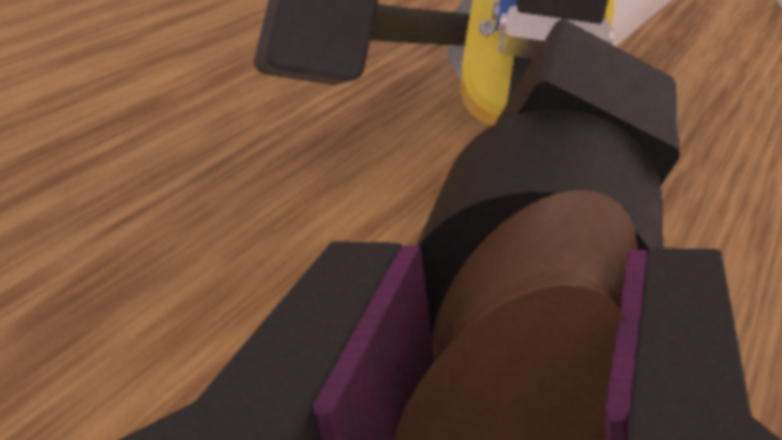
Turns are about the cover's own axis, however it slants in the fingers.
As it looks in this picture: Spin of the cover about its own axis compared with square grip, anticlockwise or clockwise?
clockwise
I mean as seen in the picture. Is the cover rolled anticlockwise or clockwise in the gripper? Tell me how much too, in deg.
clockwise, 31°
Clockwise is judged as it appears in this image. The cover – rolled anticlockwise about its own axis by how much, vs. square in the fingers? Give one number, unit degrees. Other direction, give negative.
-31
